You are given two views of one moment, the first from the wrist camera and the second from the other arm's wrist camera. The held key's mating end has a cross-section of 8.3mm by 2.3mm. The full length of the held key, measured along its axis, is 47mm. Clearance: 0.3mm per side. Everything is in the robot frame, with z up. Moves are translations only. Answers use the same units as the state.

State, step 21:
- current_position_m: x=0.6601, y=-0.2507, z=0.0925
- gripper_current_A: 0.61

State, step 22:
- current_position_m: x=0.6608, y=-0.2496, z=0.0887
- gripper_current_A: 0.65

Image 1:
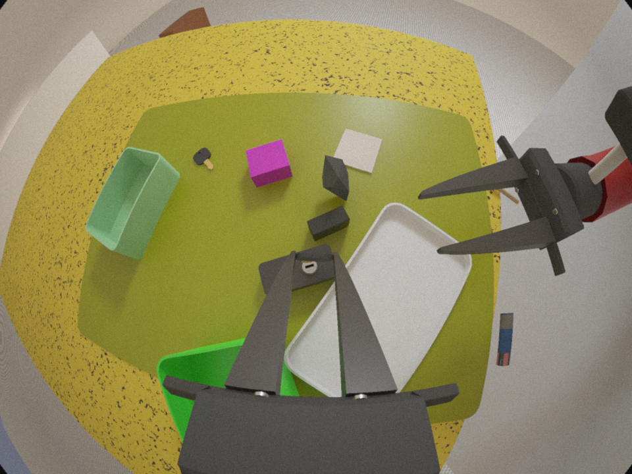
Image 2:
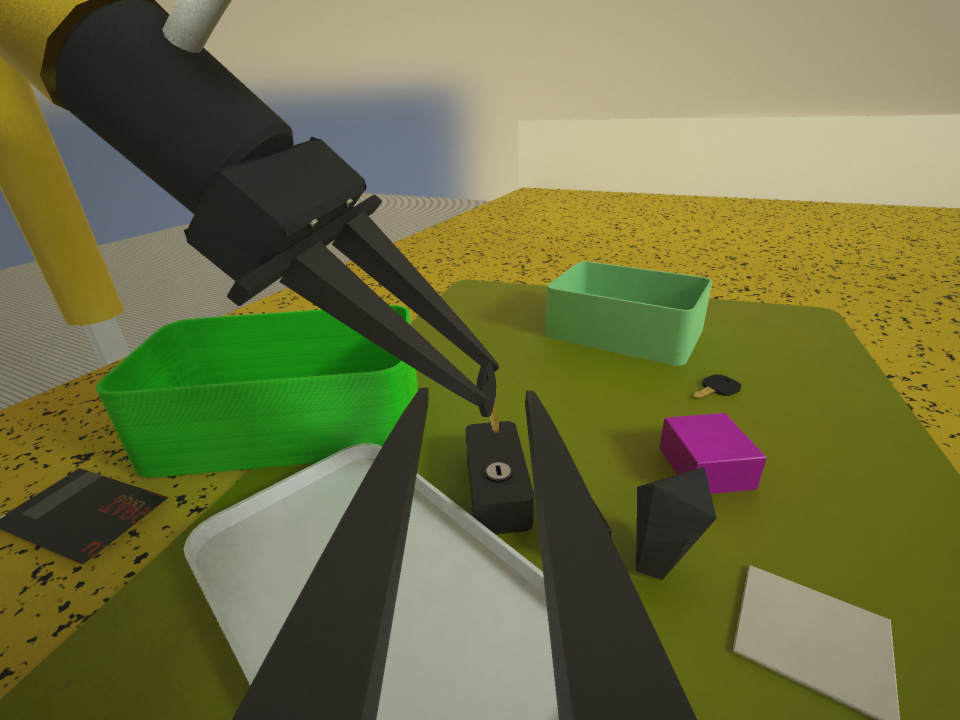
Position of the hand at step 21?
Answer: x=0.6601, y=-0.2507, z=0.0925
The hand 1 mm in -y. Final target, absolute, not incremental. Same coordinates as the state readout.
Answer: x=0.6608, y=-0.2506, z=0.0887
